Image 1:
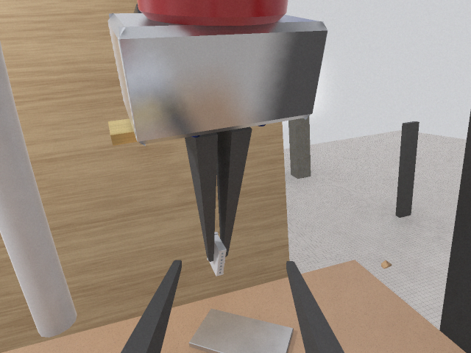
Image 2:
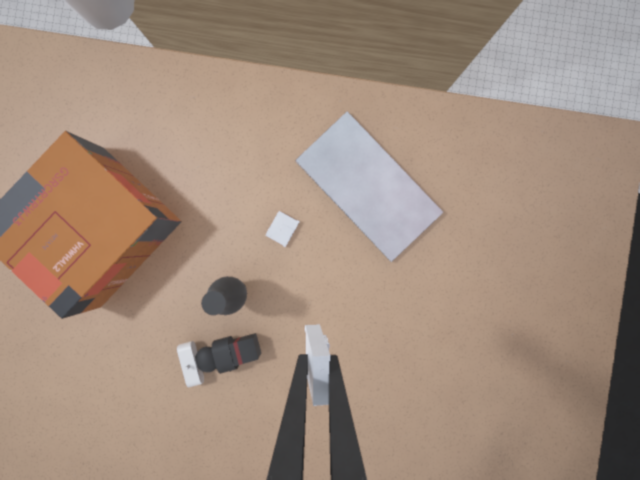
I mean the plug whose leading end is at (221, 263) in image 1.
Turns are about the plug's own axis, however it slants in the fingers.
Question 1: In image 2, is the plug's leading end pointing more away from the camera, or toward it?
away

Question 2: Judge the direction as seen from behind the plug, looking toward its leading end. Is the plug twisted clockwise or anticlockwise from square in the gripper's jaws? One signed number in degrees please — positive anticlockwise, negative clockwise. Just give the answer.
8
